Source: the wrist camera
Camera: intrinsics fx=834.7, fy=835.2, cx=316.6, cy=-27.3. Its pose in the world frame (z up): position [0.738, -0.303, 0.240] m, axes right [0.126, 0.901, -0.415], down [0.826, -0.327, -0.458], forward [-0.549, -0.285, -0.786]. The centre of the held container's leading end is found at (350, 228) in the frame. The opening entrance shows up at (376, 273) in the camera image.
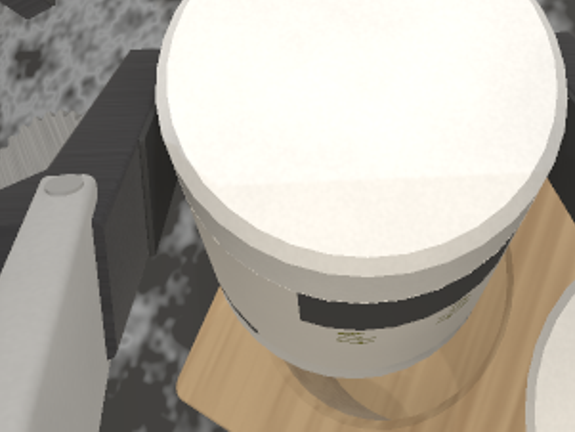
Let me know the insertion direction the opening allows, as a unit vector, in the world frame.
[0.00, 0.00, -1.00]

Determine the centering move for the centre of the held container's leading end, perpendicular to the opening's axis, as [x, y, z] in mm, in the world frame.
[5.2, -3.7, 0.0]

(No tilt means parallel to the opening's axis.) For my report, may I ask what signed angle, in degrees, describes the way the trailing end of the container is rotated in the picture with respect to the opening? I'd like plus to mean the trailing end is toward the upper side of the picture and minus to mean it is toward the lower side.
+16.1°

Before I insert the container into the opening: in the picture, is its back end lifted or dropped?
Lifted

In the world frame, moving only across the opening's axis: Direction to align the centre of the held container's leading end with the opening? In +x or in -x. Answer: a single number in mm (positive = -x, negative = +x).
-5.2

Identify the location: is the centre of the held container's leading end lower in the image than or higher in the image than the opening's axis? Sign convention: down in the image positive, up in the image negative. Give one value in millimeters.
-6.4

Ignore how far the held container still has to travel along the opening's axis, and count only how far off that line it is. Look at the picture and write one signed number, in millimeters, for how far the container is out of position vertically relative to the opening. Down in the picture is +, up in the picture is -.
-6.4 mm

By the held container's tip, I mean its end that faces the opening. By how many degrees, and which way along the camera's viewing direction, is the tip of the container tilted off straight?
18.5° away from the camera

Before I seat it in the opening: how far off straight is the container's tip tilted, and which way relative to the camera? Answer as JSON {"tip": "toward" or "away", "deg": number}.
{"tip": "away", "deg": 18.5}

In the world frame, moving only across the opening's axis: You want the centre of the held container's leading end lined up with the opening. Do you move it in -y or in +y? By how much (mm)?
3.7 mm -y

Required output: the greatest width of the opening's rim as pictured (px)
272

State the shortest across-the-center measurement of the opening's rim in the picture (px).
241

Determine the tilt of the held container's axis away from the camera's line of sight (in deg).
18.4

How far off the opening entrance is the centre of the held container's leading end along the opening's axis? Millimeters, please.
23.9 mm

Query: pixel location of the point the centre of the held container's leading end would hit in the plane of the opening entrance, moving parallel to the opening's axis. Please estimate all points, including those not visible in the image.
(386, 249)

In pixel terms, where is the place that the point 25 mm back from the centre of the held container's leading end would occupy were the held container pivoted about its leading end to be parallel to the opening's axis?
(304, 202)
